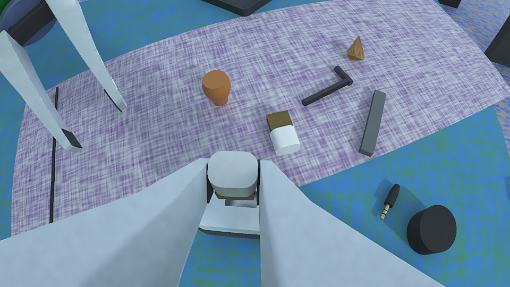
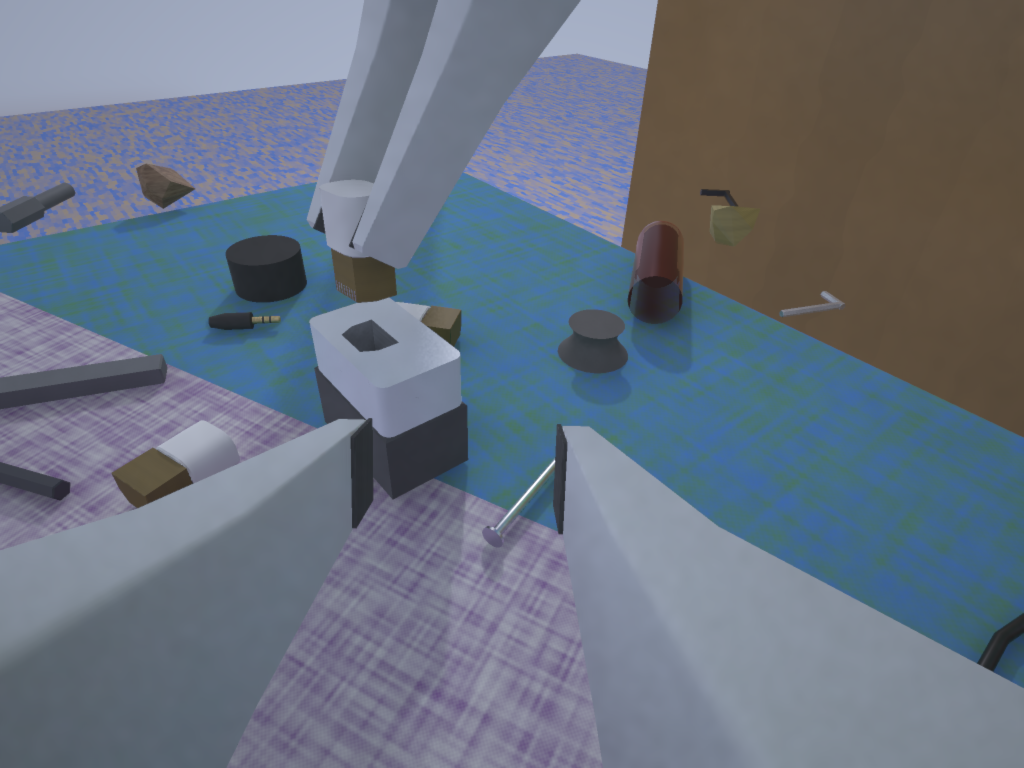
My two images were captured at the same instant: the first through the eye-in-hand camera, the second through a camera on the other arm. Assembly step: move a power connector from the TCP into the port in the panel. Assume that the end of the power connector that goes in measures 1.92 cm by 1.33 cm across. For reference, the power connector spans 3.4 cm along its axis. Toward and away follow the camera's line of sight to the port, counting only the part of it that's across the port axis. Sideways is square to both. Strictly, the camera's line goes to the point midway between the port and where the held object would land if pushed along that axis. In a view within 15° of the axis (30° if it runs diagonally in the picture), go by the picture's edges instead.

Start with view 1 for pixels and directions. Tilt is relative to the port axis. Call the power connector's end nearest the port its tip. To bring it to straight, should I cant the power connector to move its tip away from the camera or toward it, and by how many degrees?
Tip toward the camera, 5°

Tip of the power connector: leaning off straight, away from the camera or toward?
Away

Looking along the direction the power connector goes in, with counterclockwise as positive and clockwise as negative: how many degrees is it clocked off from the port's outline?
3°

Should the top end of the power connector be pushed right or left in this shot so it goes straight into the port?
Left.
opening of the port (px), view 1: [241, 196]
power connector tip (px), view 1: [236, 187]
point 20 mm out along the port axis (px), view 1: [237, 186]
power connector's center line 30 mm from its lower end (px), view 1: [233, 171]
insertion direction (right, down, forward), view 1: [0.05, 0.45, 0.89]
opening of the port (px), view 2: [368, 336]
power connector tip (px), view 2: [364, 291]
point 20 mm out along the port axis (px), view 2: [361, 286]
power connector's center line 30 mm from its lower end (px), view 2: [354, 202]
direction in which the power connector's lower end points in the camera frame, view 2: [-0.02, 0.85, 0.53]
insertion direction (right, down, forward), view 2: [-0.03, 0.80, 0.60]
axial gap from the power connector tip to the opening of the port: 18.3 mm
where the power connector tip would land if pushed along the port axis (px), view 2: [370, 337]
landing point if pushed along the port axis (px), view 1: [240, 196]

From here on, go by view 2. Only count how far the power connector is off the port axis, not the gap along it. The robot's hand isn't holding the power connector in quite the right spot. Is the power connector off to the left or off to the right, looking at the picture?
It's off to the right.

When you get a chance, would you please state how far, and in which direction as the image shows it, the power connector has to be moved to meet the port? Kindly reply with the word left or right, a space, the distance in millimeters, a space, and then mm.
left 0.8 mm
